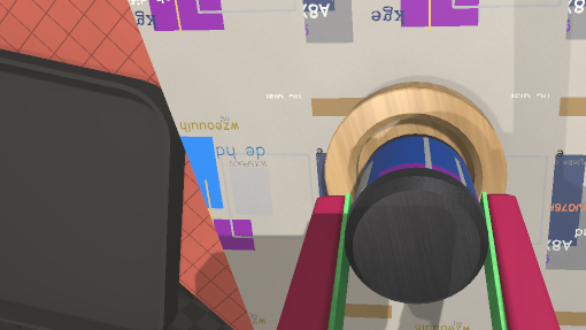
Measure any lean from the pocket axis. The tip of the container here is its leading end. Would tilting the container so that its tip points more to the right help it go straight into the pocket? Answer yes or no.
yes
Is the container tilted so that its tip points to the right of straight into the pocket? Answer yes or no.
no
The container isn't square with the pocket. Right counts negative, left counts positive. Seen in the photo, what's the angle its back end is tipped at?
-3°
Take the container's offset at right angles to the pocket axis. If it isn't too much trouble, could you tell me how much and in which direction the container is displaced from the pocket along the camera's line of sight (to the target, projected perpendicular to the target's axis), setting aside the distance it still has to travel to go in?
1 mm away from the camera
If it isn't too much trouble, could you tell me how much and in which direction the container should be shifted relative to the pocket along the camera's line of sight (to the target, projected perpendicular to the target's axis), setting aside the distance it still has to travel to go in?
1 mm toward the camera
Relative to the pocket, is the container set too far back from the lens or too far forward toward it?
Too far back from the lens, 1 mm.
